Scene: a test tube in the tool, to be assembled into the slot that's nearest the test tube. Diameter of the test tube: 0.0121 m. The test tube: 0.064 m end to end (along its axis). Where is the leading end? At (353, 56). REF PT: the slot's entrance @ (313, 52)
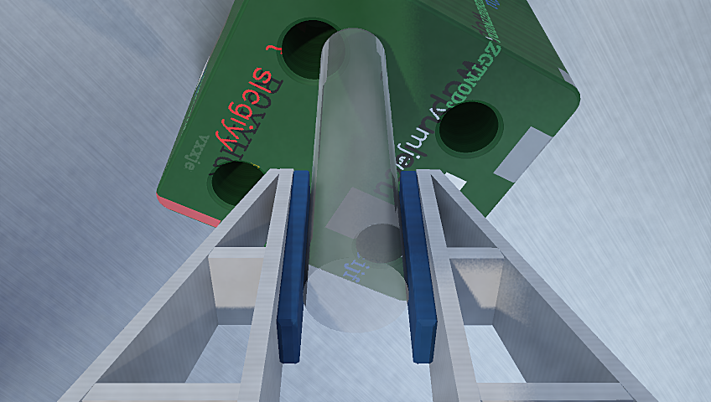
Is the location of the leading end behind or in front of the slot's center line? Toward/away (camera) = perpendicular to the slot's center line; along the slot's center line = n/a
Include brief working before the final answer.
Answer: Leading end at (353, 56), slot at (313, 52)
Gap along the axis ≈ 9.5 mm
Pushed straight in, it lands at (353, 35)
Its miss has a component of 19.1 px toward the viewer
Scale that way ≈ 4.64 px/mm
Offset = 19.1 / 4.64 = 4.1 mm
Final answer: in front
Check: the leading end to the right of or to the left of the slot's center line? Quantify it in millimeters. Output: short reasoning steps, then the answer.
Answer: Leading end at (353, 56), slot at (313, 52)
Gap along the axis ≈ 9.5 mm
Pushed straight in, it lands at (353, 35)
Its miss has a component of 38.8 px to the right
Scale that way ≈ 4.96 px/mm
Offset = 38.8 / 4.96 = 7.8 mm
Final answer: 7.8 mm right
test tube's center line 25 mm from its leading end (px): (353, 123)
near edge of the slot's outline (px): (314, 22)
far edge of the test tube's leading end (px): (351, 82)
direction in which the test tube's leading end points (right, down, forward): [-0.01, -0.60, 0.80]
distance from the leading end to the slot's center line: 8.8 mm
